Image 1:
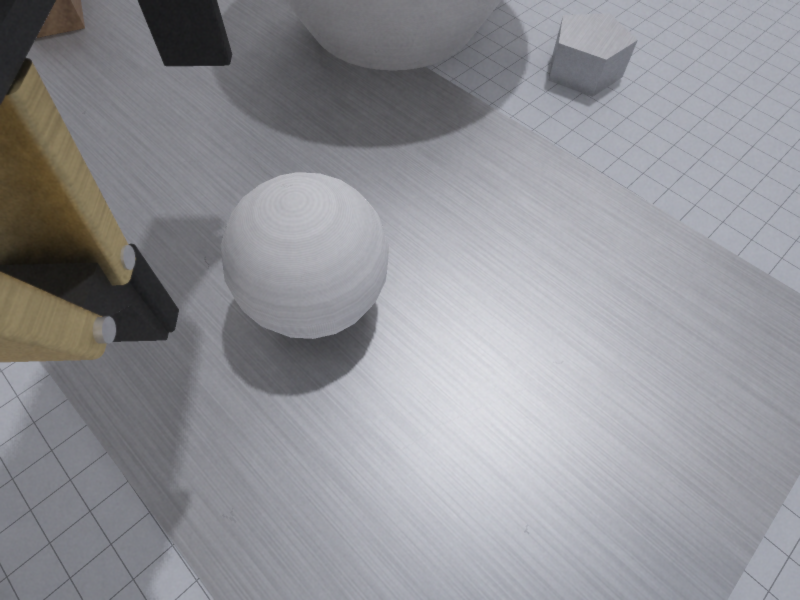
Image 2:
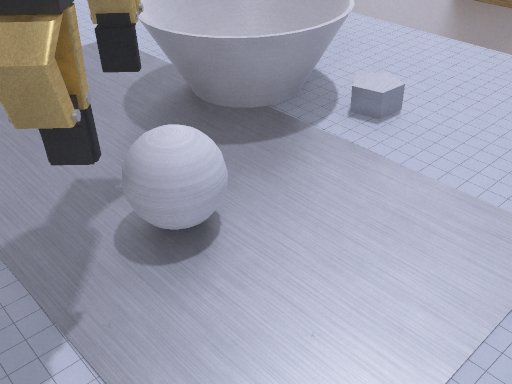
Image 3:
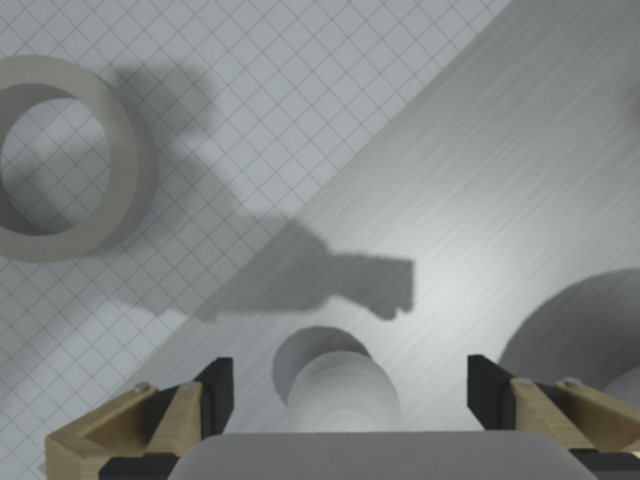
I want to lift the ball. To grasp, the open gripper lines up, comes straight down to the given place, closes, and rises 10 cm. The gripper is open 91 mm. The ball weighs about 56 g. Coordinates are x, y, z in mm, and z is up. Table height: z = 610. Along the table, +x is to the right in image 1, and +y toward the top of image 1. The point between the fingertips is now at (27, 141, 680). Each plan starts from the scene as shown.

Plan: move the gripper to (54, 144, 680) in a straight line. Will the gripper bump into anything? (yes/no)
no

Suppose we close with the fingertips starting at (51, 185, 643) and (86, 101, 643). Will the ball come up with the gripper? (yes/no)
yes

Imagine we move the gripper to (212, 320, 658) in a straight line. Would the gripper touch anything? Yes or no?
Yes

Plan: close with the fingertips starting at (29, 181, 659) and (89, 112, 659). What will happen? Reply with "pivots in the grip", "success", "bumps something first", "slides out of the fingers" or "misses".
slides out of the fingers

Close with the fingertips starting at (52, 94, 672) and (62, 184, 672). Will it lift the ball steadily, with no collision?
No.

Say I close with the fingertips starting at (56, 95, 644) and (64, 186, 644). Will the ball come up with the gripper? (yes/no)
yes
